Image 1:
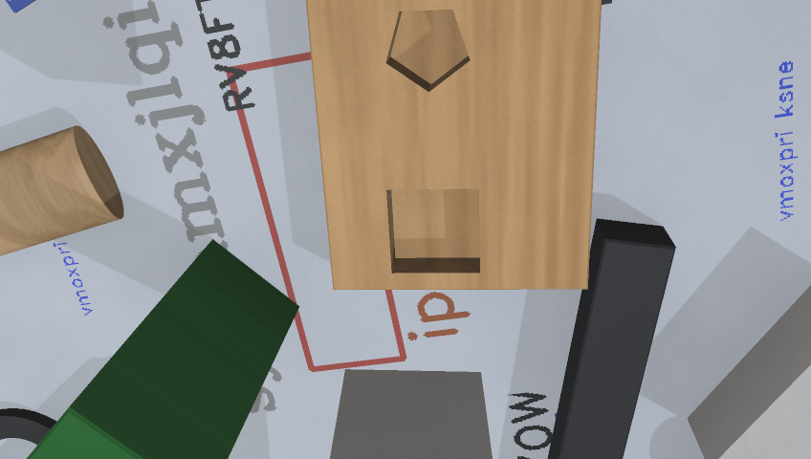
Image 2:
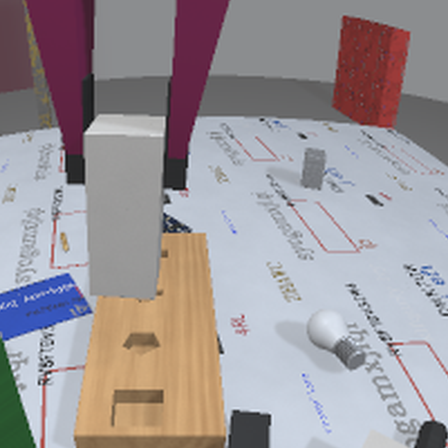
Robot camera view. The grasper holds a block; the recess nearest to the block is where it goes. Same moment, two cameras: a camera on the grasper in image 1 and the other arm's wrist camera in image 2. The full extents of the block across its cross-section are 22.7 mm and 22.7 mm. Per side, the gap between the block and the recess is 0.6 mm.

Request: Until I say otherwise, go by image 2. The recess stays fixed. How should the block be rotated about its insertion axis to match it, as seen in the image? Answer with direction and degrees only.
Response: counterclockwise 3.5 degrees

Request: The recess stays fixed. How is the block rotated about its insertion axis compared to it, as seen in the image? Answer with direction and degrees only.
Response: clockwise 3.5 degrees

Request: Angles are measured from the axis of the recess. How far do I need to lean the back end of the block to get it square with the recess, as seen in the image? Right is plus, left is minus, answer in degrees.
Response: -4.0°

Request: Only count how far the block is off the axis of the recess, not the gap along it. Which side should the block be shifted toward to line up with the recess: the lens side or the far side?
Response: the far side
